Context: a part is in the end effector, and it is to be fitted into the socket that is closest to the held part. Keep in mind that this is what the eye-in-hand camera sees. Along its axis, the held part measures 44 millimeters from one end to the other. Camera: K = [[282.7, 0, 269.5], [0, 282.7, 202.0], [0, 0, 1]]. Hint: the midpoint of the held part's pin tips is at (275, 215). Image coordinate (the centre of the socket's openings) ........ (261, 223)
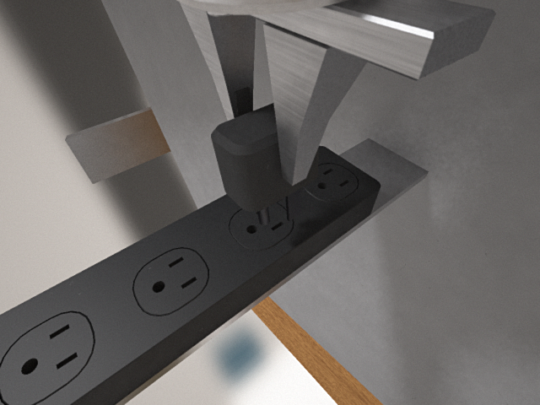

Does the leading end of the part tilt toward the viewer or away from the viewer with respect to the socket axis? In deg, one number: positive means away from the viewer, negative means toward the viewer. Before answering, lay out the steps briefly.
Leading end at (275, 215)
30 mm back along its center line: (269, 156)
If it were straight, that would be at (274, 161)
The difference has a component of 5.1 px away from the viewer
At about 1.76 px/mm, that's 5.1 / 1.76 = 2.9 mm
Its rear end leans asin(2.9 / 30) = 6° that way, so its leading end points toward the viewer
So: -6
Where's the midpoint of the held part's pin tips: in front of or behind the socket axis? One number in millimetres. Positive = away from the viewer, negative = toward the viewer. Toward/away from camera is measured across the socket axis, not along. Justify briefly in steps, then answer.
Leading end at (275, 215), socket at (261, 223)
Gap along the axis ≈ 16.7 mm
Pushed straight in, it lands at (275, 237)
Its miss has a component of 15.0 px toward the viewer
Scale that way ≈ 1.64 px/mm
Offset = 15.0 / 1.64 = 9.1 mm
So: -9.1
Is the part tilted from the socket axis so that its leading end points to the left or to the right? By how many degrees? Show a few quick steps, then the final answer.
Leading end at (275, 215)
30 mm back along its center line: (269, 156)
If it were straight, that would be at (274, 161)
The difference has a component of 5.1 px to the left
At about 2.78 px/mm, that's 5.1 / 2.78 = 1.8 mm
Its rear end leans asin(1.8 / 30) = 3° that way, so its leading end points to the right
So: right, 3°
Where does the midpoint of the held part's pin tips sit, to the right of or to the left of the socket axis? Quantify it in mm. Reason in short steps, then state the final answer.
Leading end at (275, 215), socket at (261, 223)
Gap along the axis ≈ 16.7 mm
Pushed straight in, it lands at (275, 237)
Its miss has a component of 13.6 px to the right
Scale that way ≈ 2.04 px/mm
Offset = 13.6 / 2.04 = 6.7 mm
So: right, 6.7 mm
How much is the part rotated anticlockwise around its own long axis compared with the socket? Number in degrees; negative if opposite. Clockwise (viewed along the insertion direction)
-1
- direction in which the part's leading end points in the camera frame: [0.09, 0.74, 0.67]
